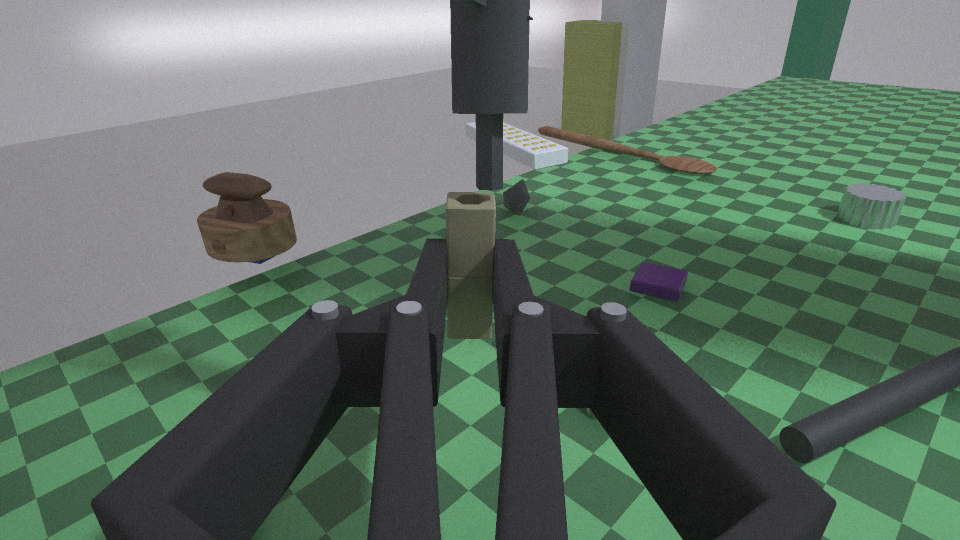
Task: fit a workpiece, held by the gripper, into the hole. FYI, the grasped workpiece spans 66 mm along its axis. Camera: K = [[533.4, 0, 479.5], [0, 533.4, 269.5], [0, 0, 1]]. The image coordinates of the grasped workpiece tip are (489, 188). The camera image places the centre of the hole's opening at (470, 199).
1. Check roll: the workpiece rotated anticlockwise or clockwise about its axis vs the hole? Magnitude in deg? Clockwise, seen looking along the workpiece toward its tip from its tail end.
21° clockwise
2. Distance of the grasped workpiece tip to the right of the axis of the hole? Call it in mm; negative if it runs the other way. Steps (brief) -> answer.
Tip at (489, 188), hole at (470, 199)
Gap along the axis ≈ 2.9 mm
Pushed straight in, it lands at (489, 199)
Its miss has a component of 18.2 px to the right
Scale that way ≈ 4.12 px/mm
Offset = 18.2 / 4.12 = 4.4 mm
So: +4.4
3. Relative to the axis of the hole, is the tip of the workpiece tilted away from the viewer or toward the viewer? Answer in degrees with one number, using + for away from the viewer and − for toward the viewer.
-11
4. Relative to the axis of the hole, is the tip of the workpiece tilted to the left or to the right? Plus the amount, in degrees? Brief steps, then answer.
Tip at (489, 188)
30 mm back along its center line: (489, 54)
If it were straight, that would be at (492, 54)
The difference has a component of 3.1 px to the left
At about 4.57 px/mm, that's 3.1 / 4.57 = 0.7 mm
Its tail end leans asin(0.7 / 30) = 1° that way, so its tip points to the right
So: 1° right
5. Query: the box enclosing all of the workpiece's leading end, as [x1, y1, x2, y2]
[476, 186, 502, 190]
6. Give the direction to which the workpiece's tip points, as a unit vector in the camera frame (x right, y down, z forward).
[0.01, 0.96, 0.29]
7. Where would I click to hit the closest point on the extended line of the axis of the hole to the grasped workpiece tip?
(471, 188)
